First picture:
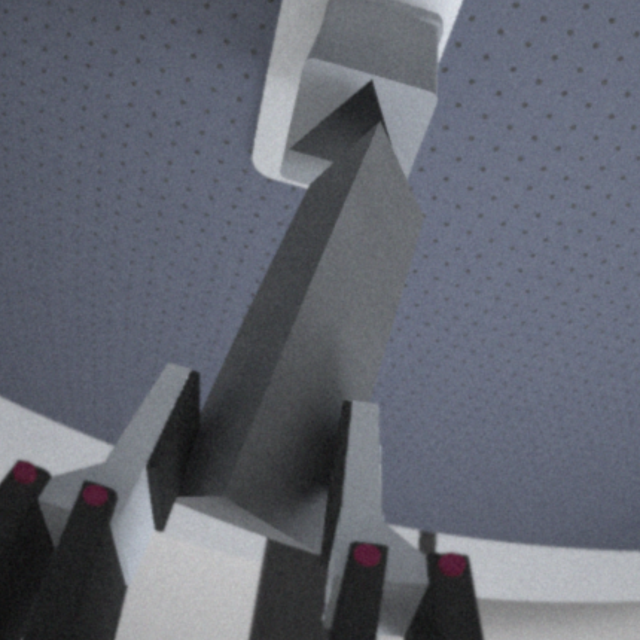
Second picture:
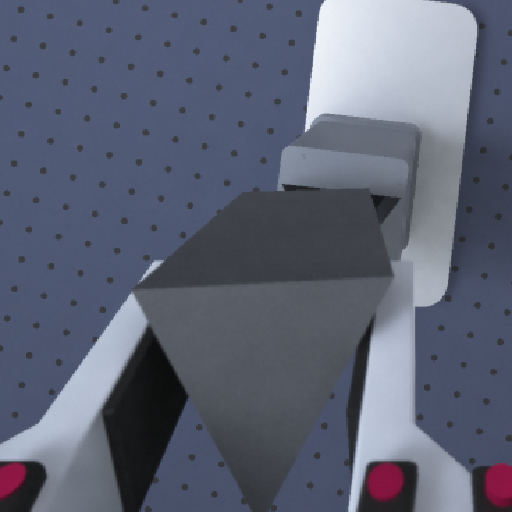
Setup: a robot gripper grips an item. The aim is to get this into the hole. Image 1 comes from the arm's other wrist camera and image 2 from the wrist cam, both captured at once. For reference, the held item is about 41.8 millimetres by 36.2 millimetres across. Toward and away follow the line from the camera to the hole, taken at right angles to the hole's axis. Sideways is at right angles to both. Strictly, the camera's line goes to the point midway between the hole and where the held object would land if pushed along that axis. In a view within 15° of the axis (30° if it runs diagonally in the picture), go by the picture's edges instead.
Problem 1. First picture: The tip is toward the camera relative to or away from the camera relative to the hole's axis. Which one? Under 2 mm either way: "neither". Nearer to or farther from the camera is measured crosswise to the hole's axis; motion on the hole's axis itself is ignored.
Away

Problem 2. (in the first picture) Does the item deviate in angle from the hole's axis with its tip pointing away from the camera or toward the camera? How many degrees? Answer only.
7 degrees toward

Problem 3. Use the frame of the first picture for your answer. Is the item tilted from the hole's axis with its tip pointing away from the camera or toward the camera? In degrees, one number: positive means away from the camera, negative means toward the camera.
-7

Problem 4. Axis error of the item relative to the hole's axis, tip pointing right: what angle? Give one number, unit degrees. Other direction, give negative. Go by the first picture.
9

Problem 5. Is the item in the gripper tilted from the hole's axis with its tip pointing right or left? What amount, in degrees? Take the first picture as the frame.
9 degrees right

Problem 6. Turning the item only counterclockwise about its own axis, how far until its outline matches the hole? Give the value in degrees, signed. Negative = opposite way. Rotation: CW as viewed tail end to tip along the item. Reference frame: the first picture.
-7

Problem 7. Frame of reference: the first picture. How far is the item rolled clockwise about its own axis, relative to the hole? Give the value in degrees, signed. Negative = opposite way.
-7
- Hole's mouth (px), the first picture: [353, 138]
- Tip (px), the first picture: [370, 176]
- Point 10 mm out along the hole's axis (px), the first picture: [349, 154]
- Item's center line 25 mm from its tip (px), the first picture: [348, 230]
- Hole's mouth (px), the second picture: [337, 225]
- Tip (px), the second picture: [306, 226]
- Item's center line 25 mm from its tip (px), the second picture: [301, 242]
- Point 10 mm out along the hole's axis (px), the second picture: [332, 234]
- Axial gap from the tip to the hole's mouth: 14 mm
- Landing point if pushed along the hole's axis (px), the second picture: [314, 214]
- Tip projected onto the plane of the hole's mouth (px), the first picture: [374, 151]
